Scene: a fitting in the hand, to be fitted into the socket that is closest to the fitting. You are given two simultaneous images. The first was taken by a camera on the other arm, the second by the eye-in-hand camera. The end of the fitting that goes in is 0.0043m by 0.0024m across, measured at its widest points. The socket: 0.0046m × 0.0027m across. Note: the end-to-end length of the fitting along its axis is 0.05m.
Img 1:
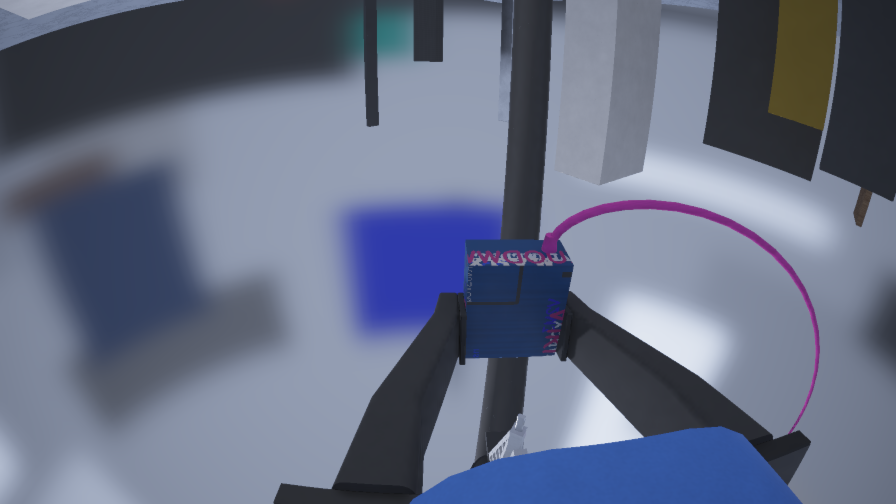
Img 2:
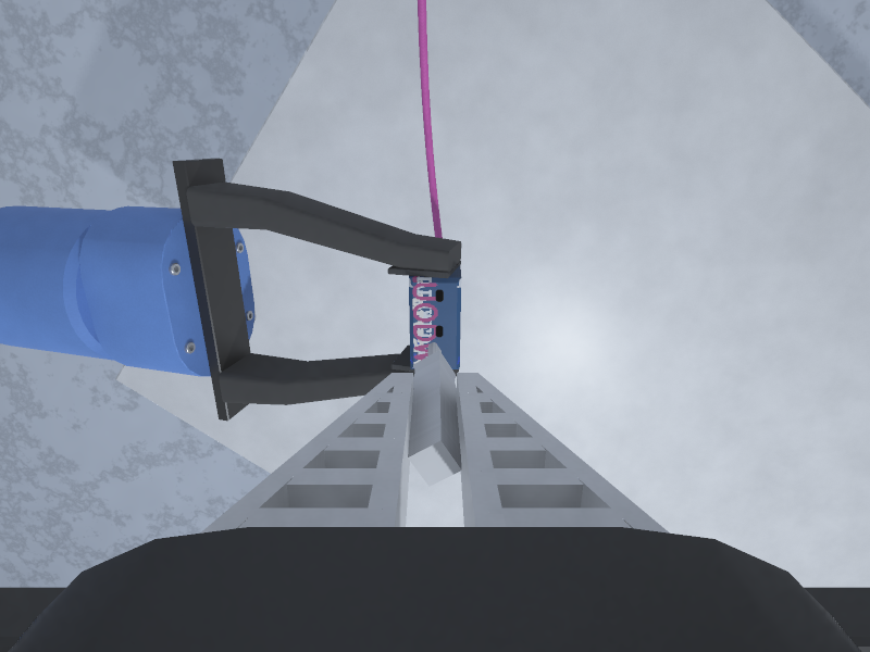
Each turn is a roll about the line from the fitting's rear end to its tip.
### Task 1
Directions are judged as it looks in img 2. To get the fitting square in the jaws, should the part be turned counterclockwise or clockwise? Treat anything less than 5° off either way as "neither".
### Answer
clockwise

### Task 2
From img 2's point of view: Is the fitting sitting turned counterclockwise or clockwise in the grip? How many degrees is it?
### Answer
31° counterclockwise

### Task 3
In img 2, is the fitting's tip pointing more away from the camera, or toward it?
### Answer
away

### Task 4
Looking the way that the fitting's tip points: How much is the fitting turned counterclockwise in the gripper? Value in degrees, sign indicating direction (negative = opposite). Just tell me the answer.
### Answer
+31

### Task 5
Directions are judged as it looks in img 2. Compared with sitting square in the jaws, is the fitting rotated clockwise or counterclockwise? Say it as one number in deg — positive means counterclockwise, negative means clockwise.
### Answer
+31
